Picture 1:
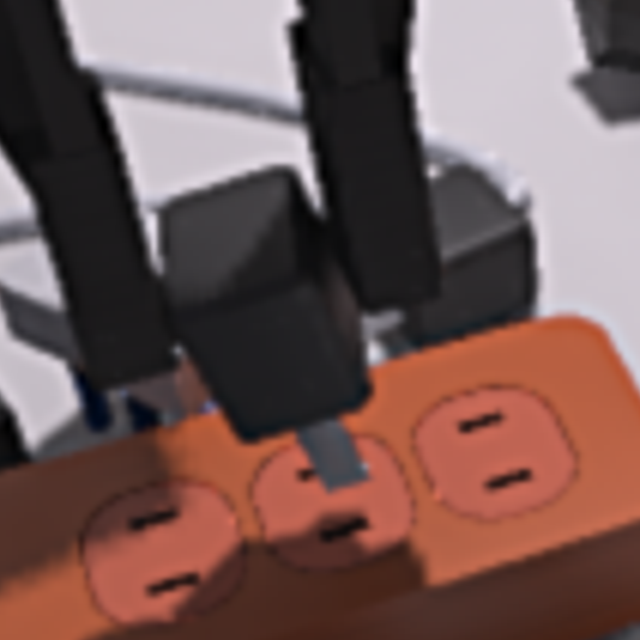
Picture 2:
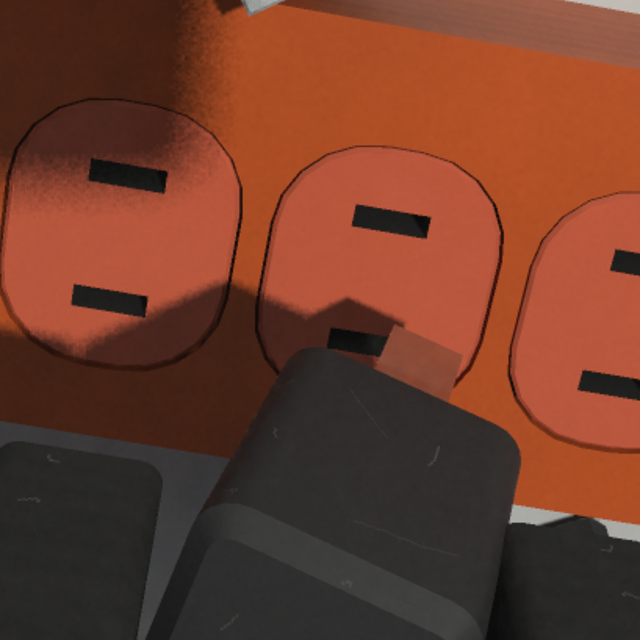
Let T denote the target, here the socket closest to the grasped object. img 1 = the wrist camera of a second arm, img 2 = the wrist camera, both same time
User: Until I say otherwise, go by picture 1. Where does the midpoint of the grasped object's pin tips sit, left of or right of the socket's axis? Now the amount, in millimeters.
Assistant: 3.0 mm right
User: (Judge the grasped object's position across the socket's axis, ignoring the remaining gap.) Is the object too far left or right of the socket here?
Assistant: right
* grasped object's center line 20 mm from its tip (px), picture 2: (351, 528)
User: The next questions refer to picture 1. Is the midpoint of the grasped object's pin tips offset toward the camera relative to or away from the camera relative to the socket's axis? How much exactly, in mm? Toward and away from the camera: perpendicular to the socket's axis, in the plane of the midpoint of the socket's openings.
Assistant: 4.5 mm toward
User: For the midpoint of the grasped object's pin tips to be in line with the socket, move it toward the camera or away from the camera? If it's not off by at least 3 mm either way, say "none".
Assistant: away
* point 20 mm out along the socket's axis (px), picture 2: (383, 386)
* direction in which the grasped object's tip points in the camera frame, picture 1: [0.20, 0.63, 0.75]
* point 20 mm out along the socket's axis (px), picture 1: (312, 398)
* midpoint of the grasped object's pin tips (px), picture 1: (345, 449)
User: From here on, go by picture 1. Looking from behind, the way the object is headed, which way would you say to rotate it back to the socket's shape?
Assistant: Counterclockwise.
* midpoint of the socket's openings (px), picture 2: (378, 283)
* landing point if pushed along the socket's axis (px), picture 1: (358, 517)
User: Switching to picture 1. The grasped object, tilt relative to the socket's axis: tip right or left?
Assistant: right
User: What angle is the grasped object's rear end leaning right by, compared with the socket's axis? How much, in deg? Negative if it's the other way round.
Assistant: -12
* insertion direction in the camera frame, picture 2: [0.01, -0.35, 0.94]
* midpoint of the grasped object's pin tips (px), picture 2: (398, 405)
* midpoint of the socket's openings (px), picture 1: (333, 499)
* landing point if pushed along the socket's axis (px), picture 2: (393, 333)
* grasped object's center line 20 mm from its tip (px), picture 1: (292, 353)
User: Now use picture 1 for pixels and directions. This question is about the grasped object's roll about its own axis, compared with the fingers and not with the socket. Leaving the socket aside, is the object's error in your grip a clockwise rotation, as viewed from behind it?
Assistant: Yes
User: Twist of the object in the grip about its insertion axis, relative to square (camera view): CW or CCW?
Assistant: CW
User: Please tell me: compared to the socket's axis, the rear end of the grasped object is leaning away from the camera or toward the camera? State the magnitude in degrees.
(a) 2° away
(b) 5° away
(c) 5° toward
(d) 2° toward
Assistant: d
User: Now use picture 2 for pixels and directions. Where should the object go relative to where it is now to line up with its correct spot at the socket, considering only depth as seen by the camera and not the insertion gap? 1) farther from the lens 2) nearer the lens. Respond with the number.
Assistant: 2
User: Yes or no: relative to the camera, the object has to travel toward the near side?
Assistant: Yes
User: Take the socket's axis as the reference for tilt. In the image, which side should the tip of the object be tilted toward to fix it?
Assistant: Left
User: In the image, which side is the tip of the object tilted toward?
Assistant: Right
